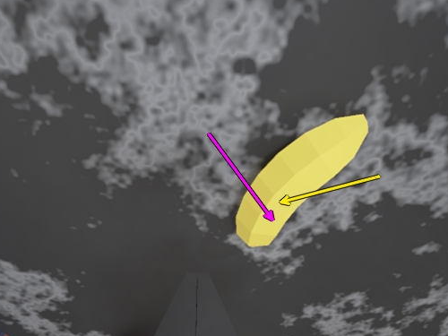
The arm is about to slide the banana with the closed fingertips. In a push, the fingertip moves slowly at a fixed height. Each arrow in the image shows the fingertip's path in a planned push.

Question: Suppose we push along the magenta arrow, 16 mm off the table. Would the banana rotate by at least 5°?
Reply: Yes.

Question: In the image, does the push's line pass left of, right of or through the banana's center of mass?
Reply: Left of it
